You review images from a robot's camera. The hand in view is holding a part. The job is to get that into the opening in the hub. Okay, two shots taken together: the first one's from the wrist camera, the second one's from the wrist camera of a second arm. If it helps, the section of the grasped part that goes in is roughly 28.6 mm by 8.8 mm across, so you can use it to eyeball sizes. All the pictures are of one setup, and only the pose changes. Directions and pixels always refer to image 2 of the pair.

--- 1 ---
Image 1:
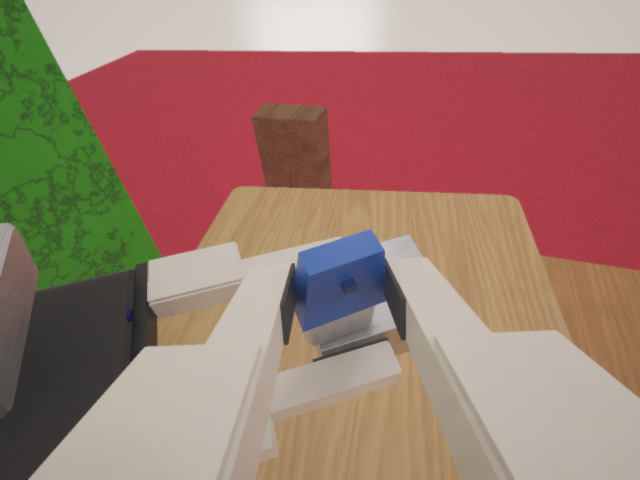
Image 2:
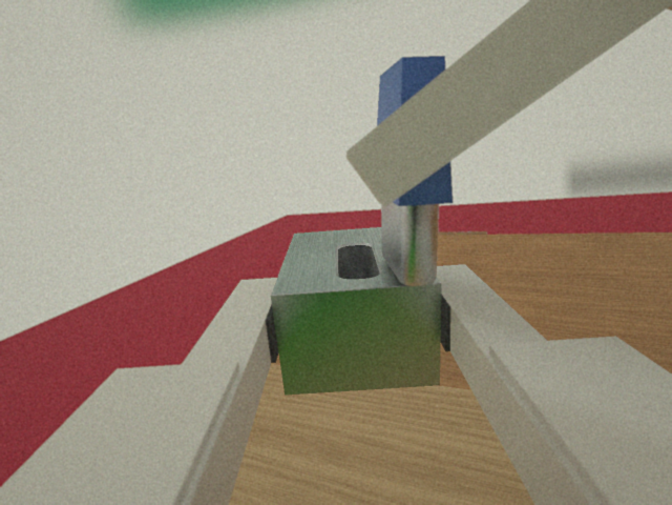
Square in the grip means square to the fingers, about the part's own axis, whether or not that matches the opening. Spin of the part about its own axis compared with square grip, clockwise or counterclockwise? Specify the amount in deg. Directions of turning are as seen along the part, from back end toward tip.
20 deg counterclockwise
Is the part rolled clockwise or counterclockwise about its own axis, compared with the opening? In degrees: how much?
5 deg counterclockwise
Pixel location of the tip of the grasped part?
(405, 267)
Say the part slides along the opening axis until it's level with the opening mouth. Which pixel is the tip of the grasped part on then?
(406, 271)
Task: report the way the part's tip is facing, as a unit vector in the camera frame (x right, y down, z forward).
[0.04, 0.96, 0.29]
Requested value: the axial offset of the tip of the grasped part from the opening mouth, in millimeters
1.4

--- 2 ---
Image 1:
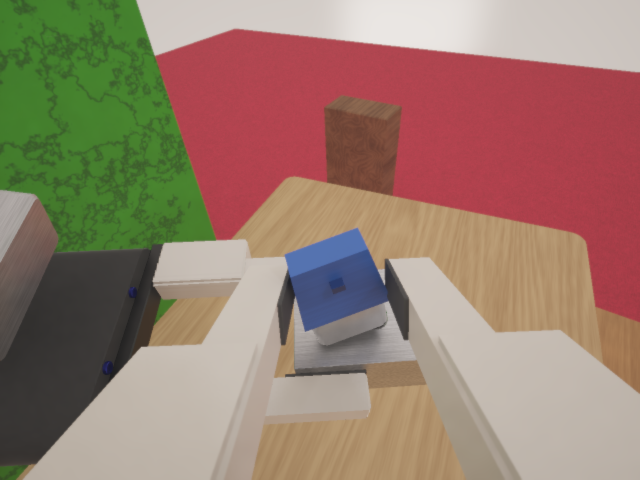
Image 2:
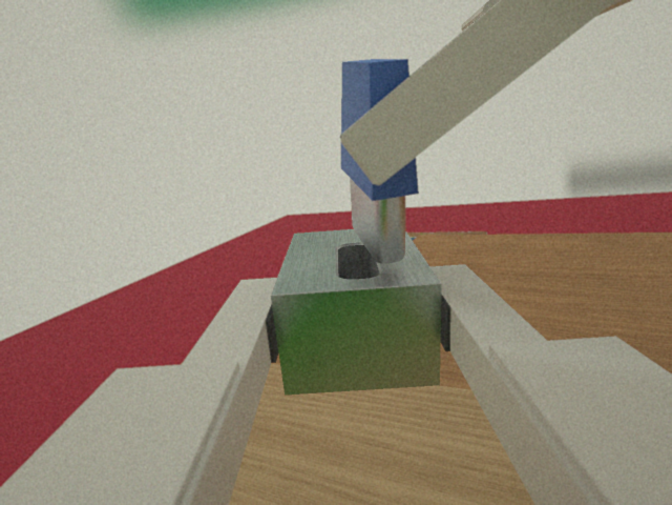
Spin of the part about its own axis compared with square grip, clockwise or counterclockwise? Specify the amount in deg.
15 deg counterclockwise
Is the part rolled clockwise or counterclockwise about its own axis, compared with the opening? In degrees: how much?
13 deg counterclockwise
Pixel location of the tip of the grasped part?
(376, 241)
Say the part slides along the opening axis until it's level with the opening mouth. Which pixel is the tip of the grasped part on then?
(377, 256)
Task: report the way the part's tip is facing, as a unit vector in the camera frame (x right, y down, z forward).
[0.08, 0.88, 0.47]
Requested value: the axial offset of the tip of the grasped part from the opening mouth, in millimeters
4.7
